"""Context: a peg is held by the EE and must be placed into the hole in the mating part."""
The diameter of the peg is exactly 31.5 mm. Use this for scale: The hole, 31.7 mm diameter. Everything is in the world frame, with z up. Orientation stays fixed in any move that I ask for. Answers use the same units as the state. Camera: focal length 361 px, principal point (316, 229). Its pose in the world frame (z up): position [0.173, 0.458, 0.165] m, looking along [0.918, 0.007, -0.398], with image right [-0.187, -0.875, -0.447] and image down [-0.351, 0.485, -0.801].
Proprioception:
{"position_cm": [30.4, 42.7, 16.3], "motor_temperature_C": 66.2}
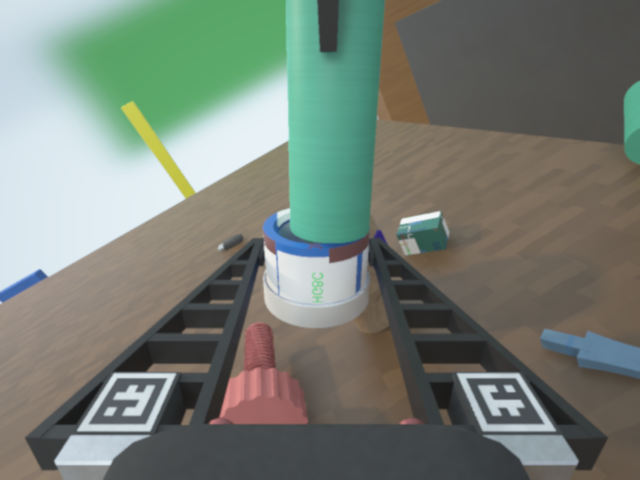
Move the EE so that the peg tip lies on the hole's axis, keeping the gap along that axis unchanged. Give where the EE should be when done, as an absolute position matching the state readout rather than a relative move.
[31.0, 43.1, 16.5]

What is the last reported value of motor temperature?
66.2 C
